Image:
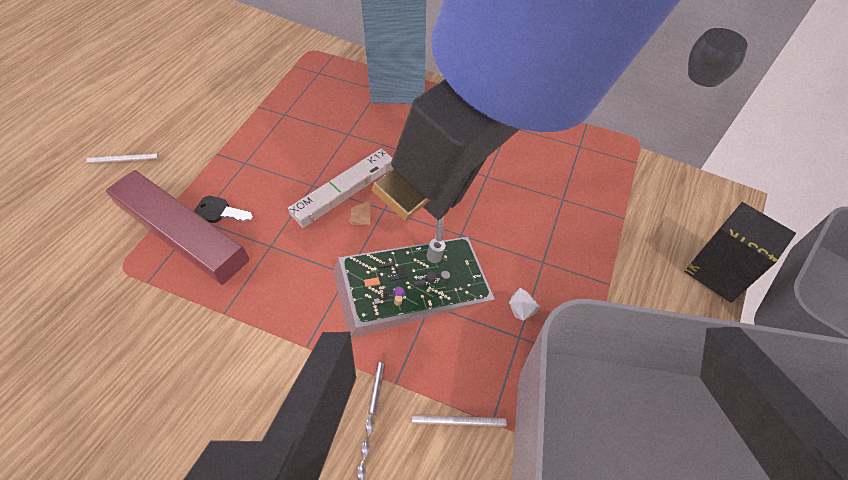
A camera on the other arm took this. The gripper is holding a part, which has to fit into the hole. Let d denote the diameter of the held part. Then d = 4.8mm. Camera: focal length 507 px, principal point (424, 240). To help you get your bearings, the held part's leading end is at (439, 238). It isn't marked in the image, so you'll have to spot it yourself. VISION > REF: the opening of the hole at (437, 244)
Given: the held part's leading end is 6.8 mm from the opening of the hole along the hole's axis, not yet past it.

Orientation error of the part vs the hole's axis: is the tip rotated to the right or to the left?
right
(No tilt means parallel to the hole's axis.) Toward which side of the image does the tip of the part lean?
Right
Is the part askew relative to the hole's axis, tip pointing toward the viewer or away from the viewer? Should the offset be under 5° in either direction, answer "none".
none
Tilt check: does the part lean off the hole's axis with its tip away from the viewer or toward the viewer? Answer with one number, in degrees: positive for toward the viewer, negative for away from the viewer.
2
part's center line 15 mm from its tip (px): (439, 222)
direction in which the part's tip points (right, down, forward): [0.00, 0.65, 0.76]
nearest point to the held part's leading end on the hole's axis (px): (439, 238)
